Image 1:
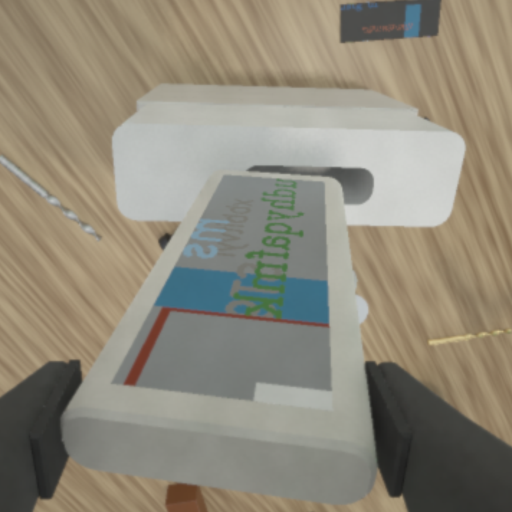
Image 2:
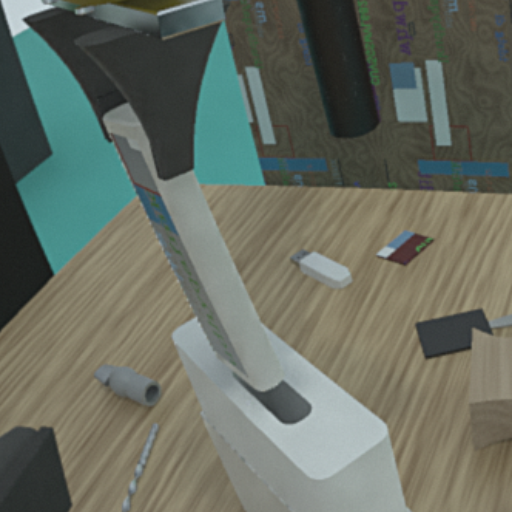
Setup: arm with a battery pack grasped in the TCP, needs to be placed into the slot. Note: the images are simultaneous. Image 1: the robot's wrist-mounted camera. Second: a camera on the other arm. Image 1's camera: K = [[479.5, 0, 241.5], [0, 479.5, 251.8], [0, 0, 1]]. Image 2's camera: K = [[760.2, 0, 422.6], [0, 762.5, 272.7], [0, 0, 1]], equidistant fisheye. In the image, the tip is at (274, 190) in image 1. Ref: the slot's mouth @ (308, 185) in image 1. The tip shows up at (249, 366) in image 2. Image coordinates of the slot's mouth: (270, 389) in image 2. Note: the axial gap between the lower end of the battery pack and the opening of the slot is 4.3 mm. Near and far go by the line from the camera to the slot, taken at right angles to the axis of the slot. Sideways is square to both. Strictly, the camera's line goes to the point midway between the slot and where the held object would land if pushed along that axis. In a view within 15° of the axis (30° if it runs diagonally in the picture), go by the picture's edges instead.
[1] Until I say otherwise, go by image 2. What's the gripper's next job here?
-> Tilt the battery pack's rear end 6 degrees right and 7 degrees towards the camera, pivoting on its tip. Shift the battery pack 4 mm right and 10 mm towards the camera. Then slide it straight in.
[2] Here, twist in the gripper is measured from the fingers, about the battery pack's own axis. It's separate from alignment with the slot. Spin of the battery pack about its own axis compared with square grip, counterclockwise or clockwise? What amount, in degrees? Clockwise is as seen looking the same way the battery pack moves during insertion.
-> 0 degrees
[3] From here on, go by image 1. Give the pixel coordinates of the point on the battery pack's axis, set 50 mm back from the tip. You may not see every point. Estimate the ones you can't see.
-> (253, 278)
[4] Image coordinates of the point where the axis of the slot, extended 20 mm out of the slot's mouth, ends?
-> (319, 207)
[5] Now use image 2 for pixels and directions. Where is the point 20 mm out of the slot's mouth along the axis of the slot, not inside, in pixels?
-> (254, 343)
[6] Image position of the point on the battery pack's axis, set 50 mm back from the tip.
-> (188, 238)
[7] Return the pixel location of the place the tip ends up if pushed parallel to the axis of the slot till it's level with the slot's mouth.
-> (253, 375)
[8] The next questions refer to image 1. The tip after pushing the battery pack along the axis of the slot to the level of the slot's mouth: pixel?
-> (272, 186)
